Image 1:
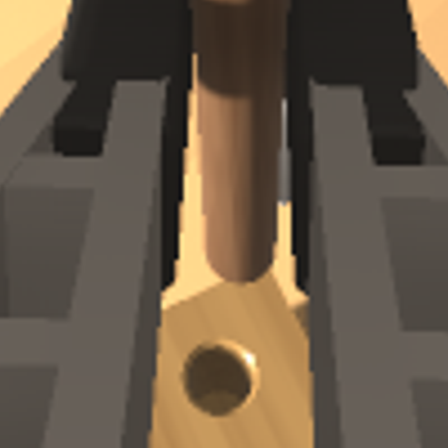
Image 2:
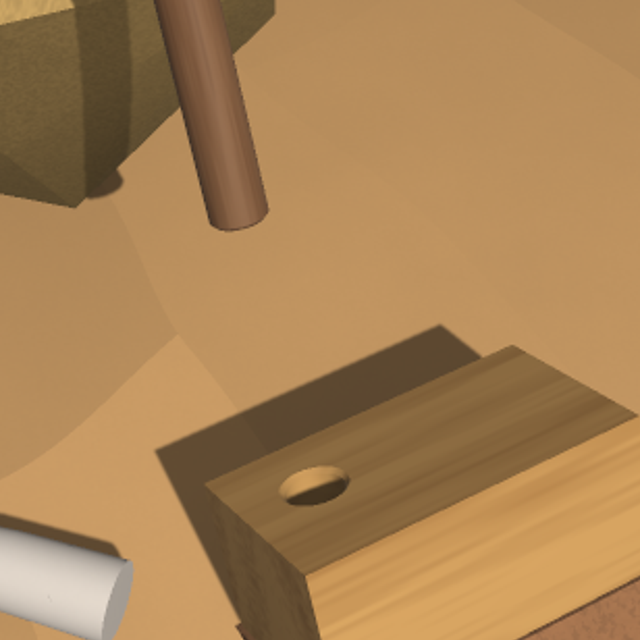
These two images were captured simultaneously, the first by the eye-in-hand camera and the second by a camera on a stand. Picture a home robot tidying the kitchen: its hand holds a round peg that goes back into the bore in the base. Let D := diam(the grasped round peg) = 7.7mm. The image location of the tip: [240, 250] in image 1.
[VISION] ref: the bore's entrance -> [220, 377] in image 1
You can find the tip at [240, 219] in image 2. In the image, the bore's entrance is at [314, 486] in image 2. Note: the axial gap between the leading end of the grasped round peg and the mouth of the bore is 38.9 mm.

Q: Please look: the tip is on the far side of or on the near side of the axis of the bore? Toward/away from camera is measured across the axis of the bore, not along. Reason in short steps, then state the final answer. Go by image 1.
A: Image 1: tip at [240, 250], bore at [220, 377]
Image 2: tip at [240, 219], bore at [314, 486]
Let g be the gap along the axis, d the offset away from image 1's camera, and s the offset to the right in image 1
s ≈ 2.2 mm
In image 1 it looks 12.7 mm out along the axis: 0.29 g + 0.96 d - 0.02 s = 12.7
In image 2 it looks 34.6 mm out along the axis: 0.86 g + 0.05 d + 0.51 s = 34.6
Solving: g = 38.8 mm, d = 1.5 mm
So: Far side
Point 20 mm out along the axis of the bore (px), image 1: [219, 324]
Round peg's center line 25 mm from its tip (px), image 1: [240, 149]
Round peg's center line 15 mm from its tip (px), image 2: [213, 108]
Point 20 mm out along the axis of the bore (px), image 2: [283, 356]
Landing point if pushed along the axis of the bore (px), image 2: [302, 479]
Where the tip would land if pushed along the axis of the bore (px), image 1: [237, 365]

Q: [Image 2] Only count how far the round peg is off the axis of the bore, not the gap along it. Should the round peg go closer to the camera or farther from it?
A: Closer

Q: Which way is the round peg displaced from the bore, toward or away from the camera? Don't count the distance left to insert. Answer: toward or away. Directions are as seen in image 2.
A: away
